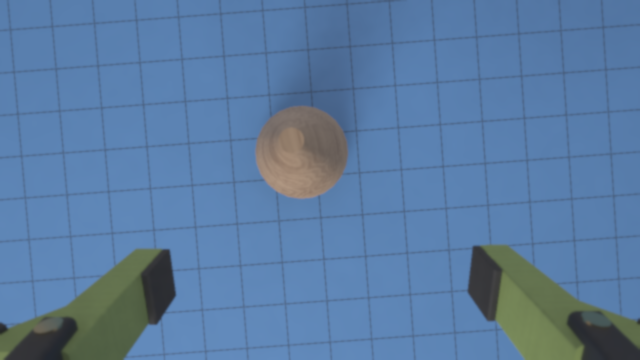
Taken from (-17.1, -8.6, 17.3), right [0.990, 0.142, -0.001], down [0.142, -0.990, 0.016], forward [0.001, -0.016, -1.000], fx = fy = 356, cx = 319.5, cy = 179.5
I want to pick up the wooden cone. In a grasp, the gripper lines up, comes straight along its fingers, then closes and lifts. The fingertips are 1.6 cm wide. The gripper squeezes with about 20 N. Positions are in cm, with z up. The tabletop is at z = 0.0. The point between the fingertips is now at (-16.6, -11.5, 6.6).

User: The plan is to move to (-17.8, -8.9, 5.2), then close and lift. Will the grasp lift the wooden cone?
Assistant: No
